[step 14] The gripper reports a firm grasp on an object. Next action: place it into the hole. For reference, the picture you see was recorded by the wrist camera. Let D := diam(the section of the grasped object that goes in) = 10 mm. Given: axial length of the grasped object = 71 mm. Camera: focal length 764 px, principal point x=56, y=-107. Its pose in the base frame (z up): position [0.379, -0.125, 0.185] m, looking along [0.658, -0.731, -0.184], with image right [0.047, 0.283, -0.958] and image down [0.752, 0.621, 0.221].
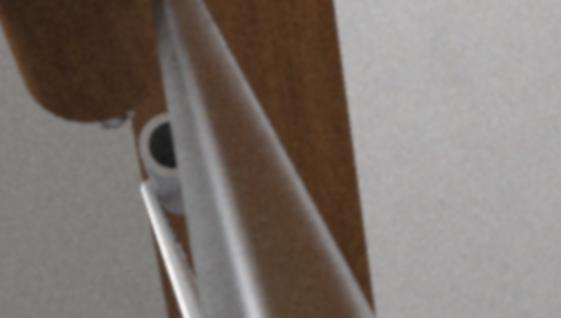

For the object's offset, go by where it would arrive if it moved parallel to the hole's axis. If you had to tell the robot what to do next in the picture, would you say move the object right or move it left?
I'd say move it right.

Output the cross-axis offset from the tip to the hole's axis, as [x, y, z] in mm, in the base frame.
[-2.0, 1.1, -9.4]

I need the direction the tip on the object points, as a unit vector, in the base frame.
[0.98, -0.10, -0.18]

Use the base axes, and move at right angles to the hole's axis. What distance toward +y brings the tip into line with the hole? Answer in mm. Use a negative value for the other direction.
+1.1

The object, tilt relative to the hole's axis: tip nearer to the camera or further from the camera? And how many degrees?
further, 0.5 degrees

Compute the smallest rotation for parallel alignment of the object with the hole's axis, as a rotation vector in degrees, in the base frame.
[0, 2, 1]

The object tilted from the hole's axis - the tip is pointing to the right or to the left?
left

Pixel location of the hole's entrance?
x=172, y=144

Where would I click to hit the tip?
x=110, y=107

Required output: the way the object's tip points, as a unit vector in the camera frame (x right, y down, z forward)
[0.19, 0.63, 0.75]

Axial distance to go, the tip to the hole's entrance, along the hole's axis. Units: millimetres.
26.7 mm

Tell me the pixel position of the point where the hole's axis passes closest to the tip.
x=156, y=93

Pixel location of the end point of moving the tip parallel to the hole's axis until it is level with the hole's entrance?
x=131, y=156
